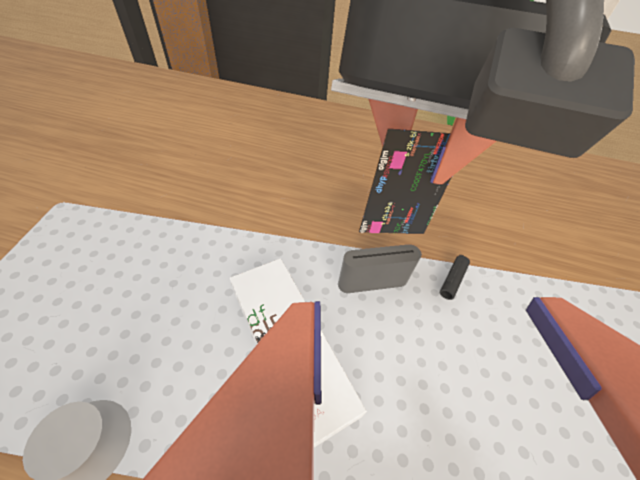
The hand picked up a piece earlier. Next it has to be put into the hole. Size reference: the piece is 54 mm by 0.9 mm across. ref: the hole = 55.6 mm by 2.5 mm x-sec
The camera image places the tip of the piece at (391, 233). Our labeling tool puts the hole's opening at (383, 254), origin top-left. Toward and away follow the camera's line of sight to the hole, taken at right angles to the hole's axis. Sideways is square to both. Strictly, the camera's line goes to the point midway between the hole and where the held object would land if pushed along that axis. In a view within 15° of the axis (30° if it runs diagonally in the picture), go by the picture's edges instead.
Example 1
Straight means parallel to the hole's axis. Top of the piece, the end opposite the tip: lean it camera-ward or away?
Camera-ward
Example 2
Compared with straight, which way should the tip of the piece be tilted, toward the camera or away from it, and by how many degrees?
Away from the camera, 6°
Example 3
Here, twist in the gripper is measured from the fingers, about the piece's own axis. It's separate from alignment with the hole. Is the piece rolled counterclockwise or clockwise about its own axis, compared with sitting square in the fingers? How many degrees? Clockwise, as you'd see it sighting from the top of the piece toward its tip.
counterclockwise, 22 deg
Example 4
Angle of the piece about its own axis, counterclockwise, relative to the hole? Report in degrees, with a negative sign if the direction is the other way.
-6
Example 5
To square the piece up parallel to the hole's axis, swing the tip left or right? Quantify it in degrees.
0 deg
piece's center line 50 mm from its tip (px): (411, 181)
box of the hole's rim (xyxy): [352, 250, 413, 258]
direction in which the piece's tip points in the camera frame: [-0.11, 0.70, 0.71]
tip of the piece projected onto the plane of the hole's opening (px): (383, 254)
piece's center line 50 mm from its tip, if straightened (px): (410, 185)
